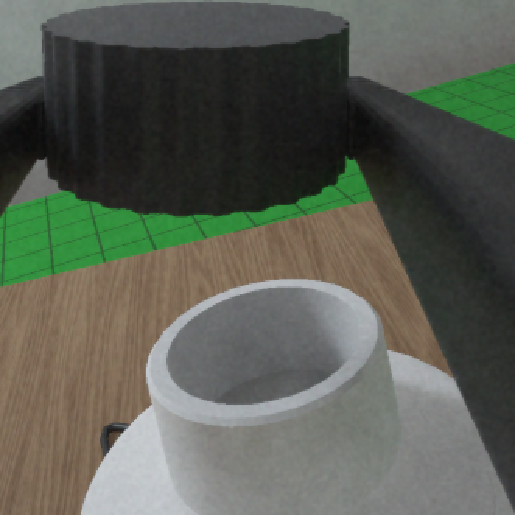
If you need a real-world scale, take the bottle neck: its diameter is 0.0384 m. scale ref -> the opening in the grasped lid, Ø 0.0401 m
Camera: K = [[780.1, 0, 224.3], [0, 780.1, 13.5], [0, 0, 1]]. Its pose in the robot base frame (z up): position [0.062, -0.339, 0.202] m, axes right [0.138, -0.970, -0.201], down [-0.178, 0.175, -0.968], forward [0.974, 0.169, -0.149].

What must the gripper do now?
Swing the grasped lid's top 11.6° to the left, pivoting on its leading end. Shift the grasped lid 3.9 mm to the right and 4.1 mm further from the camera. Then push it straight on.
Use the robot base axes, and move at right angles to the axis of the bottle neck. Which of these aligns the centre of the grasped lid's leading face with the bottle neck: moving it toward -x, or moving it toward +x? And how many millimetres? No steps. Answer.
+x, 4.9 mm
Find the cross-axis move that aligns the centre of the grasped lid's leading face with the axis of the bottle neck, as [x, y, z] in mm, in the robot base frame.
[4.9, -2.9, 0.0]
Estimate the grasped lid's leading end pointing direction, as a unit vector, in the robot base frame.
[-0.04, 0.20, -0.98]
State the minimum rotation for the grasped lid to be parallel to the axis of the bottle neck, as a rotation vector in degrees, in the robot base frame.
[-11, -2, 0]
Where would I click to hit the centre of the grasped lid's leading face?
x=197, y=157
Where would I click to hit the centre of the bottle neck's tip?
x=262, y=338
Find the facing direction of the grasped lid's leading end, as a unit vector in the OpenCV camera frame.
[0.00, 0.99, 0.14]
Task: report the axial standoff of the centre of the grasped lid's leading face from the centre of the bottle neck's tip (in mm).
33.2 mm
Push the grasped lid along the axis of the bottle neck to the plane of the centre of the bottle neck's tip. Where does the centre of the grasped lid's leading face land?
x=241, y=359
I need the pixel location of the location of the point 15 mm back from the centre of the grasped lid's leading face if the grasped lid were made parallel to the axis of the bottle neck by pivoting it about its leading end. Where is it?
x=176, y=61
